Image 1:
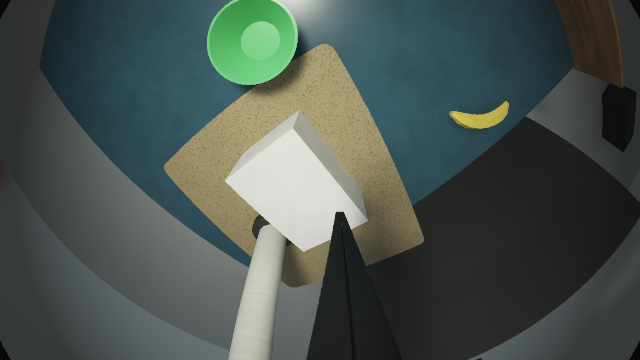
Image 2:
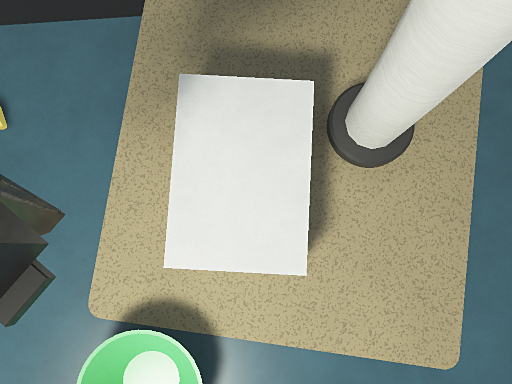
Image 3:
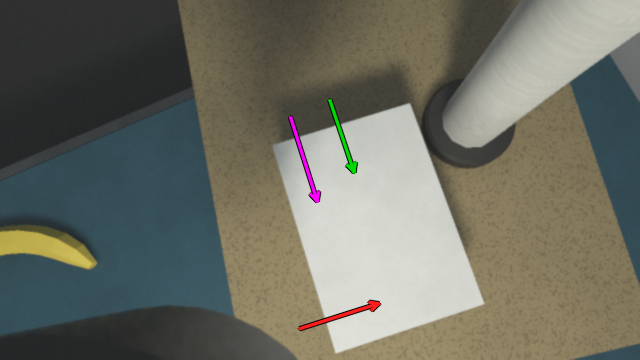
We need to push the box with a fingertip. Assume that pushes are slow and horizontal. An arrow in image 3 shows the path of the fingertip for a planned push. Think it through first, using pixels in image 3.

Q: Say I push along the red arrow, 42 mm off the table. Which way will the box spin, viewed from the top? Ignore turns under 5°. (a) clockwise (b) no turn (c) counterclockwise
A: Center of mass: (369, 226)
Path: (300, 328) to (378, 303)
Looking along the push, its line passes 66 mm right of the center of mass.
Pushing on the right turns it counterclockwise.
Answer: c
